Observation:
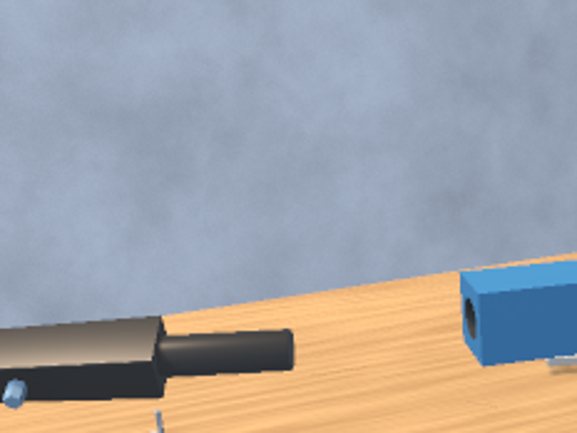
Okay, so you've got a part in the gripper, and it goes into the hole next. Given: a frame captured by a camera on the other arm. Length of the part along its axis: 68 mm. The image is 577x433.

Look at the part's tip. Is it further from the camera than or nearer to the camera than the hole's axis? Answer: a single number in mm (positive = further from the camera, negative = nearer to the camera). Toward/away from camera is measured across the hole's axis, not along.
-15
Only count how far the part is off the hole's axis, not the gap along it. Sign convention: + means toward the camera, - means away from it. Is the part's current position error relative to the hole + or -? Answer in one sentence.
The error is +.
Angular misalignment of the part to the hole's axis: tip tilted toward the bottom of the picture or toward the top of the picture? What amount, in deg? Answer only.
down, 3.5°
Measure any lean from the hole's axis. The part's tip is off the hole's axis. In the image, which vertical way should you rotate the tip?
Up
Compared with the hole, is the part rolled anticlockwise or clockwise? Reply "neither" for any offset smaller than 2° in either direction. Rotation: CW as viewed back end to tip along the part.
clockwise
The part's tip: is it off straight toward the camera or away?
Toward, by 10.8°.
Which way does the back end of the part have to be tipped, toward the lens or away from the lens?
Toward the lens
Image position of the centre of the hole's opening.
(470, 318)
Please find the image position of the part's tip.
(291, 349)
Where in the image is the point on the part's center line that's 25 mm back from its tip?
(56, 362)
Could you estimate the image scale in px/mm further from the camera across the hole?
1.6
